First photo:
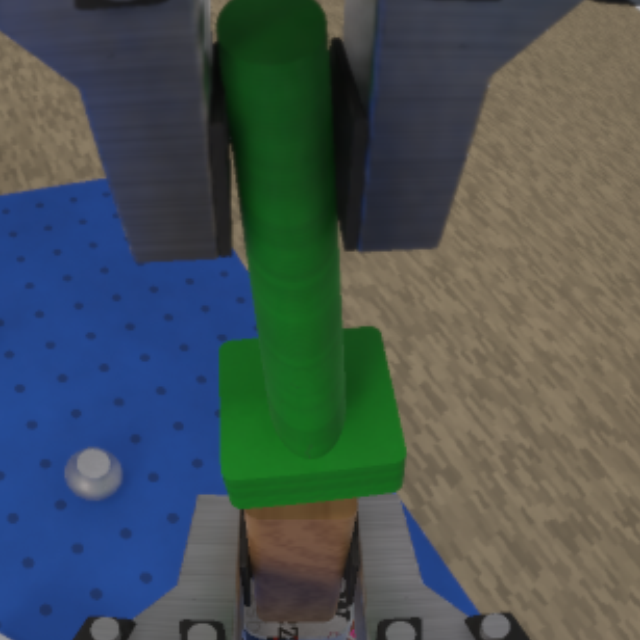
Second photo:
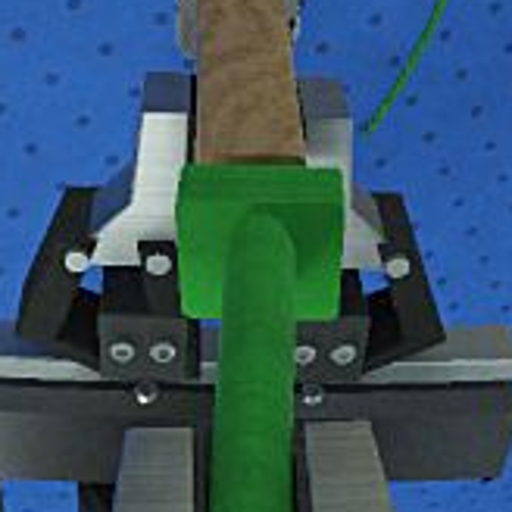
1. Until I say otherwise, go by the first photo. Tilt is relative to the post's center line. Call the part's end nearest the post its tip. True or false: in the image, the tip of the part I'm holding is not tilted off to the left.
True
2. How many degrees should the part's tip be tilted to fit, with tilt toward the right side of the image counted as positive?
-4.6°
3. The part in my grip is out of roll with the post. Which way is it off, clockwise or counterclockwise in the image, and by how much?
Counterclockwise, by 4.0°.
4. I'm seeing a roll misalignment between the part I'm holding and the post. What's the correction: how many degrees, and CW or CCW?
4.0° CW
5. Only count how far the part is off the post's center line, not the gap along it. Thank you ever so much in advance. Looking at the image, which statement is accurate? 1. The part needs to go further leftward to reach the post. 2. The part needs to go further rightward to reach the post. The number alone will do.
1
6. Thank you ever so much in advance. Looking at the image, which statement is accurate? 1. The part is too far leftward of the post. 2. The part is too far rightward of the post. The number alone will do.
2
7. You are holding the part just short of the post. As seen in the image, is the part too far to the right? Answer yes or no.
Yes
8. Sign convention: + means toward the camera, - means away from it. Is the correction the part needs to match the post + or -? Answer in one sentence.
The correction is +.
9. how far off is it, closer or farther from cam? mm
farther, 2 mm
